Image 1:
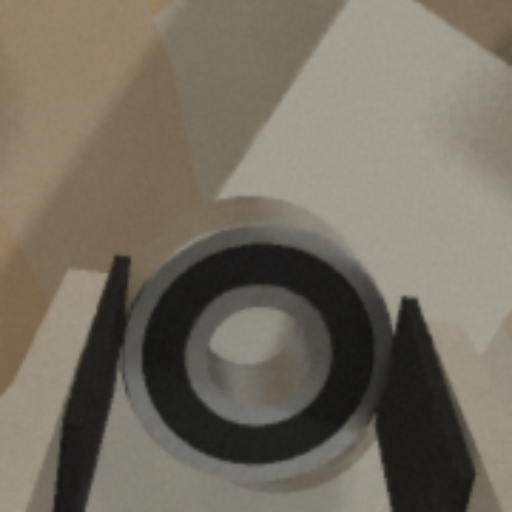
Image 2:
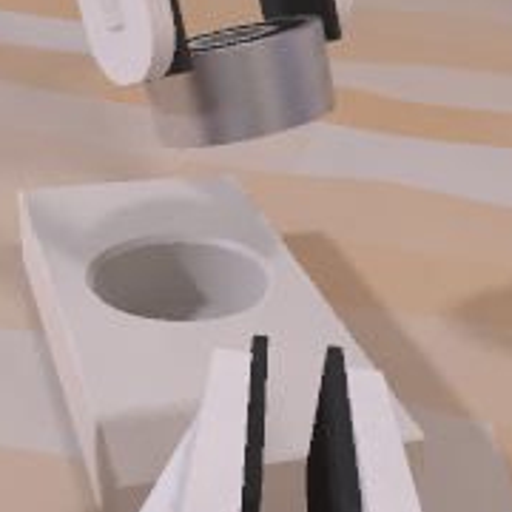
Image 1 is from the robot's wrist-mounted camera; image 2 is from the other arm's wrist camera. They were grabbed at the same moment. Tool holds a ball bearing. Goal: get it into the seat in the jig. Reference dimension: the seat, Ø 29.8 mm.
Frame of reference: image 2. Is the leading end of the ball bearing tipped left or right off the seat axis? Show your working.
Leading end at (247, 122)
10 mm back along its center line: (233, 58)
If it were straight, that would be at (249, 59)
The difference has a component of 15.5 px left
At about 6.5 px/mm, that's 15.5 / 6.5 = 2.4 mm
Its tail end leans asin(2.4 / 10) = 14° that way, so its leading end points right
Answer: Right
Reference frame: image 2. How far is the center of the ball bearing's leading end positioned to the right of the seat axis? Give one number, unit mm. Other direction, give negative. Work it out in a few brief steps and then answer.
Leading end at (247, 122), seat at (181, 274)
Gap along the axis ≈ 27.5 mm
Pushed straight in, it lands at (241, 277)
Its miss has a component of 60.5 px right
Scale that way ≈ 5.88 px/mm
Offset = 60.5 / 5.88 = 10.3 mm
Answer: 10.3
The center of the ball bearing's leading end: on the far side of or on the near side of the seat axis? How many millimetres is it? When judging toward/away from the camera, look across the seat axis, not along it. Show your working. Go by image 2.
Leading end at (247, 122), seat at (181, 274)
Gap along the axis ≈ 27.5 mm
Pushed straight in, it lands at (241, 277)
Its miss has a component of 1.5 px to the near side
Scale that way ≈ 2.72 px/mm
Offset = 1.5 / 2.72 = 0.6 mm
Answer: 0.6 mm to the near side
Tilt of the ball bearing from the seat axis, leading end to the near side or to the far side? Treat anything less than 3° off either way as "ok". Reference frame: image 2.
Near side
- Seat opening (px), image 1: (279, 377)
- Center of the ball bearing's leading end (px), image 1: (247, 319)
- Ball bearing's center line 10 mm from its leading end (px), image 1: (256, 347)
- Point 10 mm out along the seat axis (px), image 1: (286, 381)
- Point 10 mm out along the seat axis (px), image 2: (181, 220)
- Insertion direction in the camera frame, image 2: [-0.05, 0.84, 0.53]
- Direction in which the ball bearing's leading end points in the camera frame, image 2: [0.20, 0.90, 0.38]
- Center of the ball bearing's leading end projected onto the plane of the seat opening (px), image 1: (233, 318)
